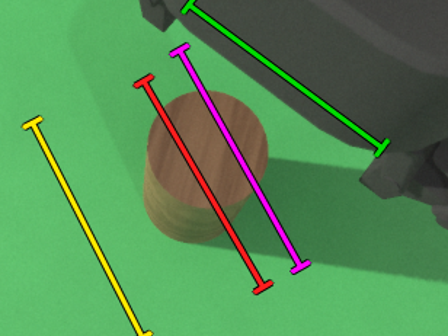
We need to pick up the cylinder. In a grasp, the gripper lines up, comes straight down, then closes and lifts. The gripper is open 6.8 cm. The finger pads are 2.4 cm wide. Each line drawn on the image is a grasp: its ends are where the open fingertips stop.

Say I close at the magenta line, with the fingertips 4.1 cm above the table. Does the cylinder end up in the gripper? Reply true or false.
true
